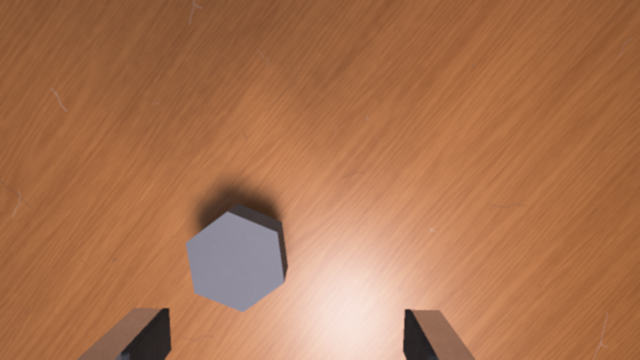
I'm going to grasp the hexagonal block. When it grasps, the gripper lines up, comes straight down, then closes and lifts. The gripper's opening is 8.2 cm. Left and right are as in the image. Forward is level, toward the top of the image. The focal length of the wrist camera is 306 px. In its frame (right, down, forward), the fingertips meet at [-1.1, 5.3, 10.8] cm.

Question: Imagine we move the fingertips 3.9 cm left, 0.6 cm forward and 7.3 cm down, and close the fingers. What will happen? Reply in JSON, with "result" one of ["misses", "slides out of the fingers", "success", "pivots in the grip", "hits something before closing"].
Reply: {"result": "success"}
